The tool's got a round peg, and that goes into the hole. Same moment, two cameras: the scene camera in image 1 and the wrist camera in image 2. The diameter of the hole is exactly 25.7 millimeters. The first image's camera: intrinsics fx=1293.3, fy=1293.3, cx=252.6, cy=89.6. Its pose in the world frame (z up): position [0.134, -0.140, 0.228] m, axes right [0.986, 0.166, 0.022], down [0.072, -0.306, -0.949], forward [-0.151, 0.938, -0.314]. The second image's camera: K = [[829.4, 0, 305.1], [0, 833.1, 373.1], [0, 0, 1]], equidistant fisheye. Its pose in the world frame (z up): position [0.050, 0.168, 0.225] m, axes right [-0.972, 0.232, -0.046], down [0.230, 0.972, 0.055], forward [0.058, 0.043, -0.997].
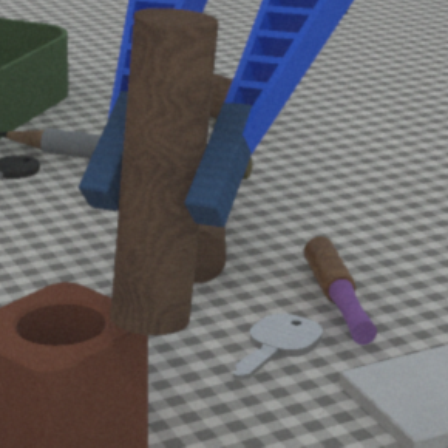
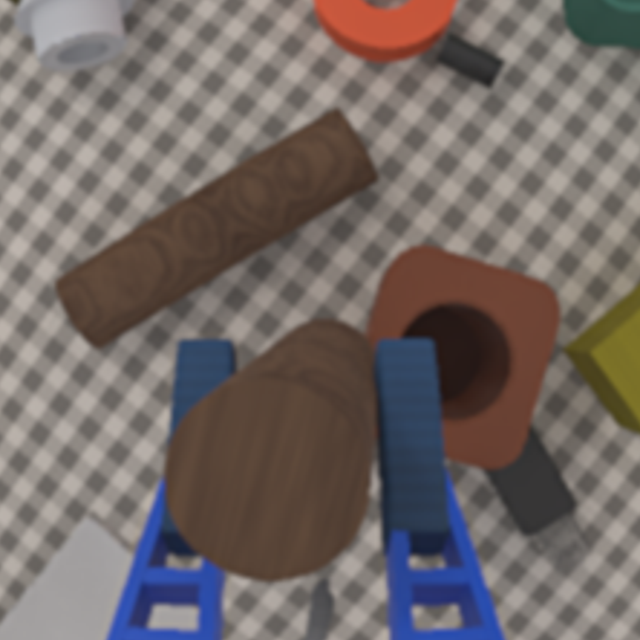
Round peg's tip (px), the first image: (150, 317)
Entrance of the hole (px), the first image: (61, 321)
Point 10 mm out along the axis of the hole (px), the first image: (60, 290)
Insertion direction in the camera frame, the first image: [-0.02, 0.95, 0.31]
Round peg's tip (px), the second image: (325, 371)
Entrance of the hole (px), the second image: (454, 362)
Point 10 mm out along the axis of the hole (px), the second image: (460, 364)
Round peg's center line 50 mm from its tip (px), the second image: (300, 418)
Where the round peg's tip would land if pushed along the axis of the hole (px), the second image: (325, 370)
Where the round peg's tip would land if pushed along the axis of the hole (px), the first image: (150, 339)
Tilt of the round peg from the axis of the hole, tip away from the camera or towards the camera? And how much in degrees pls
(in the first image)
Towards, 3°
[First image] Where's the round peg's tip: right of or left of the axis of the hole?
Right
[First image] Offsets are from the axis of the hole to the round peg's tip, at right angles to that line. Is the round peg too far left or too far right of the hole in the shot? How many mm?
Right, 25 mm
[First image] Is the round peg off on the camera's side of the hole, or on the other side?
the camera's side
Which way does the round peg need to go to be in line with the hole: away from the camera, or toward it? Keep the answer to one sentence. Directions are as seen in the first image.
It needs to go away from the camera.
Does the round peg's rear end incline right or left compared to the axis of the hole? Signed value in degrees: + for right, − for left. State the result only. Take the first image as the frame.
+5
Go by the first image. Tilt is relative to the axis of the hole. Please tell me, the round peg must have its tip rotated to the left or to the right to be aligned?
To the right.
